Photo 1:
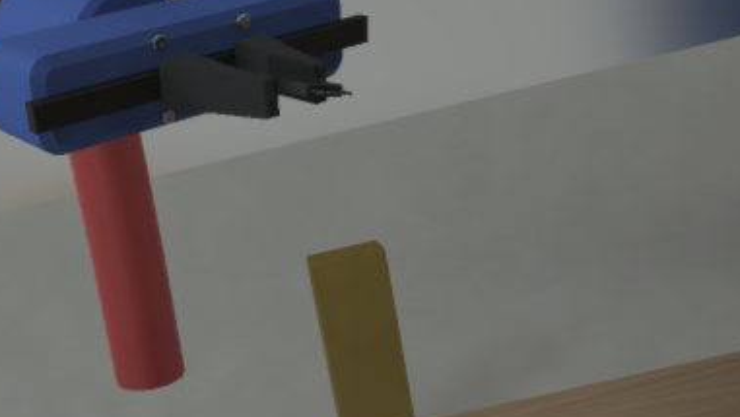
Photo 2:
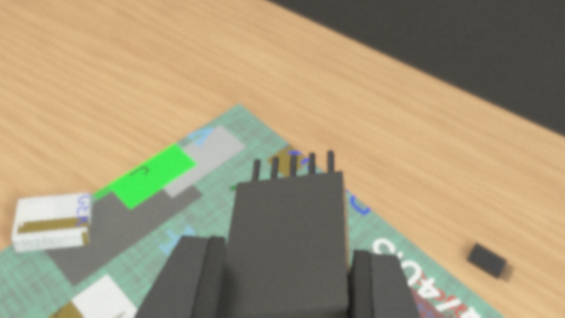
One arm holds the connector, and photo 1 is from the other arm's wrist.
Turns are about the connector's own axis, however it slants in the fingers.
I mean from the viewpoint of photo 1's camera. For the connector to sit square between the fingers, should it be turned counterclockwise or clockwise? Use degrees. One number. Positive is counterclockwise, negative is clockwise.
+14
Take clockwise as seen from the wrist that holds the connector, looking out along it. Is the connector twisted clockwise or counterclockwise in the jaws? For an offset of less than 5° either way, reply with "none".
Counterclockwise
